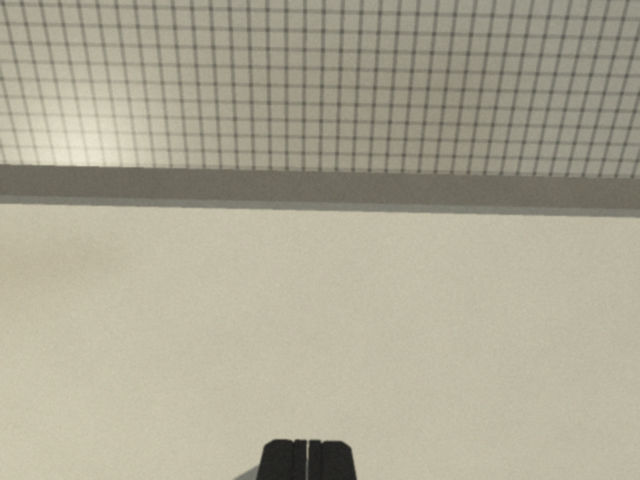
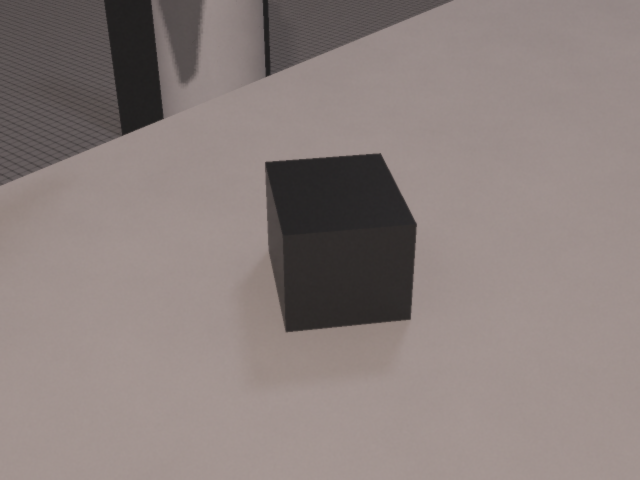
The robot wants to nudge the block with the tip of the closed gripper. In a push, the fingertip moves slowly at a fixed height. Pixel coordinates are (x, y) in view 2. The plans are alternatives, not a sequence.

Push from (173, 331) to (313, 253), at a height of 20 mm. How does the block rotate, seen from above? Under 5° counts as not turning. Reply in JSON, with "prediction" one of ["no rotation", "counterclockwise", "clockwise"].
{"prediction": "counterclockwise"}

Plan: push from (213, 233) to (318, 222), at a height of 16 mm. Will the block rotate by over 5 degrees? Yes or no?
Yes

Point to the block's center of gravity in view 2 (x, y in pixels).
(335, 238)

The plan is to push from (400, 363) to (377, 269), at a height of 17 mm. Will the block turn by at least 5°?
Yes

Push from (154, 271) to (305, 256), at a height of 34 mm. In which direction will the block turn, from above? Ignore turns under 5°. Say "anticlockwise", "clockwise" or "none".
anticlockwise

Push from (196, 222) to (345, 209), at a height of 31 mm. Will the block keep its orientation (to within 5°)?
No.

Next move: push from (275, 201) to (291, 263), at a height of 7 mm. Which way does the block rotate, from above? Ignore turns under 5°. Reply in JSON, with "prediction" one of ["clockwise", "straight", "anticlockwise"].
{"prediction": "anticlockwise"}
